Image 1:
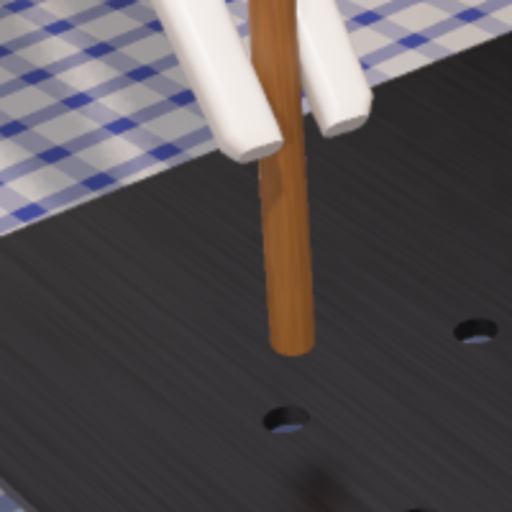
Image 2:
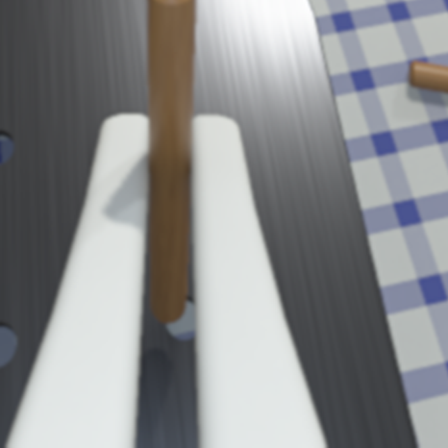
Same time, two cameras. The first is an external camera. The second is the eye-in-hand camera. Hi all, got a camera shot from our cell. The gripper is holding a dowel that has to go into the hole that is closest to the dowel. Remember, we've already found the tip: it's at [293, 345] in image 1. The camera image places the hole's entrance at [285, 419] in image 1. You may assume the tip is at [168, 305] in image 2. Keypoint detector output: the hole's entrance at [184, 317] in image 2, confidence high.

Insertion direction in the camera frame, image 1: [0.04, 0.82, 0.56]
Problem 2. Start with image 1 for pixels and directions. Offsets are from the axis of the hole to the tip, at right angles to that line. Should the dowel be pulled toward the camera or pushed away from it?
pulled
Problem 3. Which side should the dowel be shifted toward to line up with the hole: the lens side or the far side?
the lens side
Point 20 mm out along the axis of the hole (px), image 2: [189, 273]
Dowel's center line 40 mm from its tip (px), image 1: [273, 24]
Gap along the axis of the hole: 8.2 mm
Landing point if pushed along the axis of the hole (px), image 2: [167, 321]
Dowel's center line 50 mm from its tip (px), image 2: [170, 80]
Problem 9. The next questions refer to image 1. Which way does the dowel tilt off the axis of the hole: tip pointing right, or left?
Left
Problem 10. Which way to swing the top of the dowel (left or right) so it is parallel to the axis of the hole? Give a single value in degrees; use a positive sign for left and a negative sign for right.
4
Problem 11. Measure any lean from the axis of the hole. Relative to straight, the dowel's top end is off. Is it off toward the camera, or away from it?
toward
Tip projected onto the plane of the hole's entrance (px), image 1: [303, 409]
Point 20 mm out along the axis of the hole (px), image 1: [260, 257]
